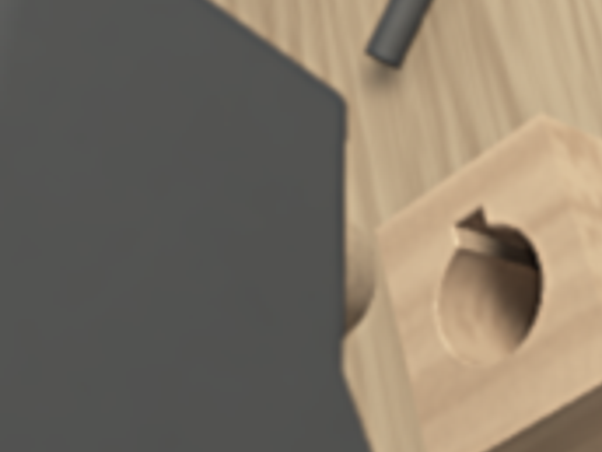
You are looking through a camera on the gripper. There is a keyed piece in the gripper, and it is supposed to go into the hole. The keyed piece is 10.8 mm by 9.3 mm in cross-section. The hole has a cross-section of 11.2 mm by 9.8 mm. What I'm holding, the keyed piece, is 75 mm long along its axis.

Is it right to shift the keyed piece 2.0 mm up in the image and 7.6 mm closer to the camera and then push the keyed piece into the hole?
Not yet. Tilt the keyed piece's back end 3 degrees up in the image and 18 degrees farther from the camera, pivoting on its tip. Turn it 2 degrees counterclockwise, as seen from its back end. Then make that move, and slide it straight in.
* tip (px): (319, 278)
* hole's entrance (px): (487, 293)
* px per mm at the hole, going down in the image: 14.6
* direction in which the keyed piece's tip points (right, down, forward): [0.40, 0.23, 0.88]
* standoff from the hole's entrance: 8.7 mm
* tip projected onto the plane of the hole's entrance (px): (406, 301)
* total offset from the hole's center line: 7.9 mm
